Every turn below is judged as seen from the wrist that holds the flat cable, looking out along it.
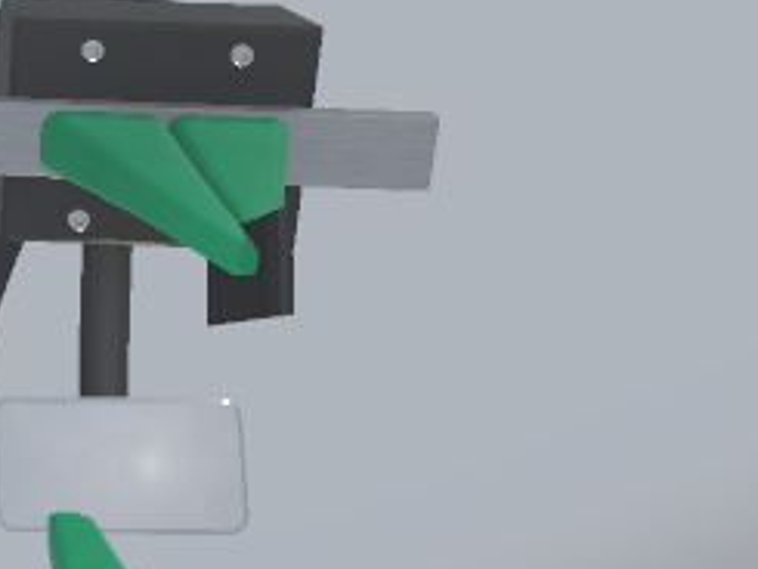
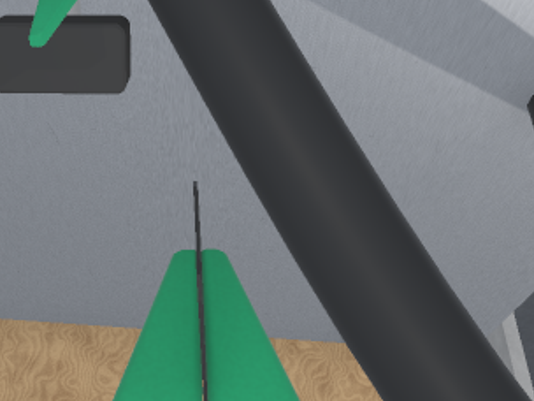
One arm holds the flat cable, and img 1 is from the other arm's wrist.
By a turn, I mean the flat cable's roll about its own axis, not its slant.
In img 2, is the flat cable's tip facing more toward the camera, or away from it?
Away
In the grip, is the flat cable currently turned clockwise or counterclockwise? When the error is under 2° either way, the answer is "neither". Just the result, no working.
neither
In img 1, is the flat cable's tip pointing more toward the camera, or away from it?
Toward
